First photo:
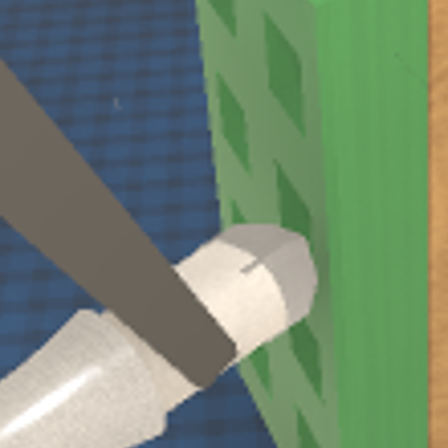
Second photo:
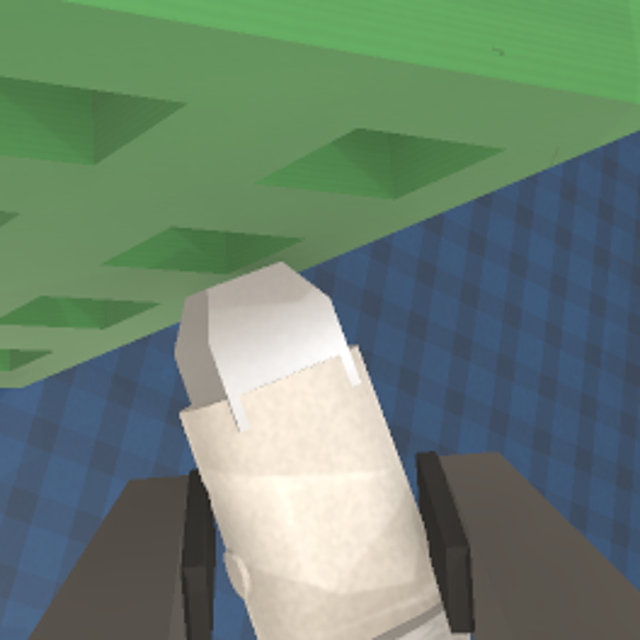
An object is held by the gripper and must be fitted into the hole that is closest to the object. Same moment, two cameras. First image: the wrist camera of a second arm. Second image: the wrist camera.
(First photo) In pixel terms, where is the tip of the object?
[295, 251]
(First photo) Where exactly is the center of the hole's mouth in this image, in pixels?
[295, 220]
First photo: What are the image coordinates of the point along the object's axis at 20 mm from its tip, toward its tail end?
[190, 323]
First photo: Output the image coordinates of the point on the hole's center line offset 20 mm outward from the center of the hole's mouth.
[167, 260]
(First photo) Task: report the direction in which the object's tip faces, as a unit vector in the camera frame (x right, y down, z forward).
[0.72, -0.43, 0.55]
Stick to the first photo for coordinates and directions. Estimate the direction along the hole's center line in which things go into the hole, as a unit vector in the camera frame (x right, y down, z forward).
[0.91, -0.26, 0.32]
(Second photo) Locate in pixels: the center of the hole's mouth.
[201, 252]
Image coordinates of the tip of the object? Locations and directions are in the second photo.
[233, 279]
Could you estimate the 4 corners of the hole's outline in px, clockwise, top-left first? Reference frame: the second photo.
[98, 265], [171, 226], [306, 238], [227, 274]
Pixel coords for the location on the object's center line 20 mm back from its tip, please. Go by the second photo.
[308, 489]
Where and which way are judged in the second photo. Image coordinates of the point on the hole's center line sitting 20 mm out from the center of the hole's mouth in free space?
[214, 481]
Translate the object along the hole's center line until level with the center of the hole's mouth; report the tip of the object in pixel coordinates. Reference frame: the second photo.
[231, 260]
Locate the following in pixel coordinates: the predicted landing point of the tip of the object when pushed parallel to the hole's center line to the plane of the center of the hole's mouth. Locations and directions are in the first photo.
[306, 248]
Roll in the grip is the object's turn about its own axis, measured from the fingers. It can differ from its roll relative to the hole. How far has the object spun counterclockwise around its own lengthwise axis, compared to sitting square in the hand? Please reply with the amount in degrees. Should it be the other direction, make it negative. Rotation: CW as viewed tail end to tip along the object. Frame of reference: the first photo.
-19.6
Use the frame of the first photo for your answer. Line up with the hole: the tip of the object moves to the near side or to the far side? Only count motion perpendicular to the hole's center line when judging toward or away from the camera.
Far side
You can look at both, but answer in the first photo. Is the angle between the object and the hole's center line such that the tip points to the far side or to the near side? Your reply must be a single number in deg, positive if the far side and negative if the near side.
14.2
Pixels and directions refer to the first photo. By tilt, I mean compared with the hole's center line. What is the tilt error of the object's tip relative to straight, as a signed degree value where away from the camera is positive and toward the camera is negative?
+14.2°
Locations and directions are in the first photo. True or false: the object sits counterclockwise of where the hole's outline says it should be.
True.
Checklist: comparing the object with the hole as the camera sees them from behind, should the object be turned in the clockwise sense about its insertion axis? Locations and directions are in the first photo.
Yes
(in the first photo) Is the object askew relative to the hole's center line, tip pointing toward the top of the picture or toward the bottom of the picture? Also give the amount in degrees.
14.5° up
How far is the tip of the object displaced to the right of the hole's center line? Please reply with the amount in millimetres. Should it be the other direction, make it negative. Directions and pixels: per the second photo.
3
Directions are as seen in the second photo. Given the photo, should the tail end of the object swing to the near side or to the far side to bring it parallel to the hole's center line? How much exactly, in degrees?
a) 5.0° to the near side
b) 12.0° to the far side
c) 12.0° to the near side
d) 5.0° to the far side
c
